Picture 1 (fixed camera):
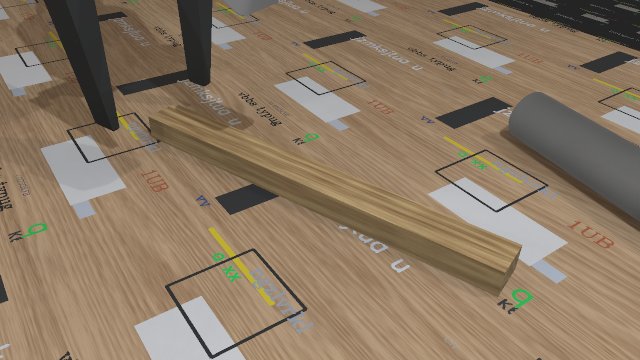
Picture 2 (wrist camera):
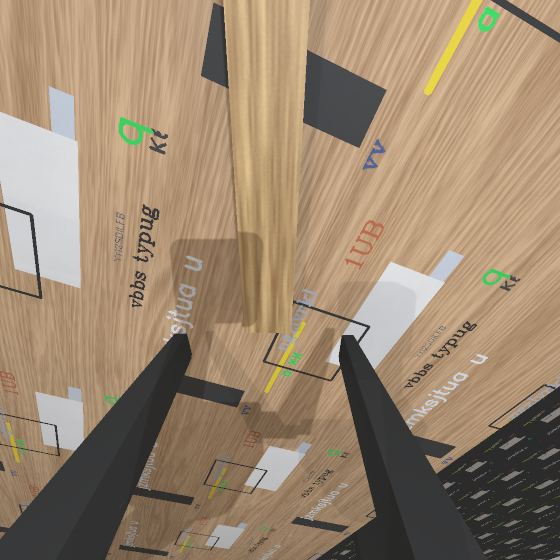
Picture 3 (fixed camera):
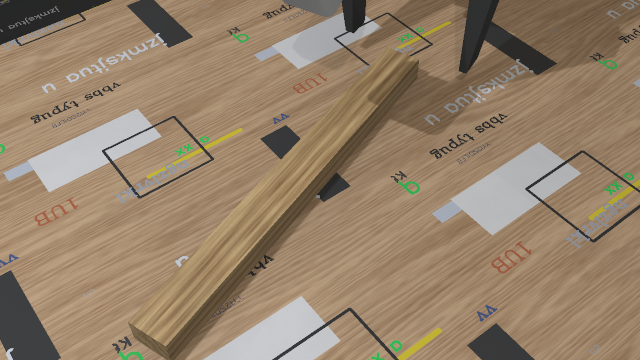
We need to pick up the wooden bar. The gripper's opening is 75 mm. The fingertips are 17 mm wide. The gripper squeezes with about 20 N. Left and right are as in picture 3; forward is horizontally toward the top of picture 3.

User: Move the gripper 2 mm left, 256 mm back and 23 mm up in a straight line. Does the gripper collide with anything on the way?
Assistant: No
